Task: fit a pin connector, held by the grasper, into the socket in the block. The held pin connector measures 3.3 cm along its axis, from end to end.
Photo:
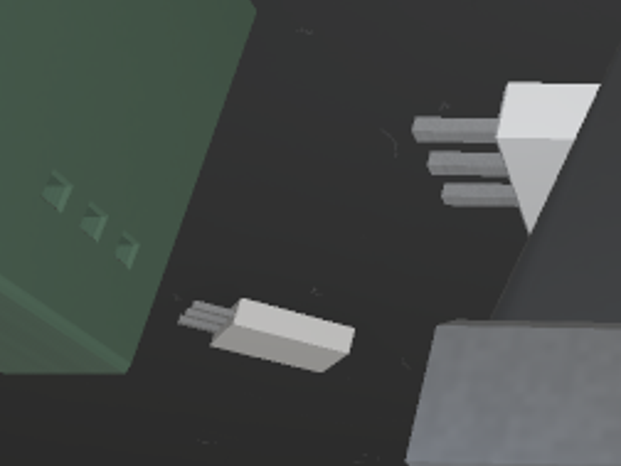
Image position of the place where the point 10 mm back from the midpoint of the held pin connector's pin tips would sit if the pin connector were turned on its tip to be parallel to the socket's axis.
(539, 163)
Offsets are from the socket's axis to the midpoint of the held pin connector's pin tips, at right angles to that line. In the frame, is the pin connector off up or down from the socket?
up
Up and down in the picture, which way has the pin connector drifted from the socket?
Up
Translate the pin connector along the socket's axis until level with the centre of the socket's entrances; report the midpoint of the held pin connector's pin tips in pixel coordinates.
(158, 161)
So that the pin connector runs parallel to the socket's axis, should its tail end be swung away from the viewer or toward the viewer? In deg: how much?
toward, 1°
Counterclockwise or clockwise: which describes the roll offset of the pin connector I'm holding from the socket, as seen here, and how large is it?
Clockwise, 4°.
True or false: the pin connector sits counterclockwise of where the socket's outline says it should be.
False.
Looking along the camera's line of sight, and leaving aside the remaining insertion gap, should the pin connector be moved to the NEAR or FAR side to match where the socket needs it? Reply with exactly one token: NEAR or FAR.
NEAR
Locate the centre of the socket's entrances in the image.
(94, 221)
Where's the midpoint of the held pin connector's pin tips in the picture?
(431, 163)
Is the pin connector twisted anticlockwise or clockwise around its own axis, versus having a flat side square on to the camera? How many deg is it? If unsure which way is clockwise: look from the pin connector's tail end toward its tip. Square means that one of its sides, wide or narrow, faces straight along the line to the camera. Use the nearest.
clockwise, 36°
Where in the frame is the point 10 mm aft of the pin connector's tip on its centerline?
(539, 165)
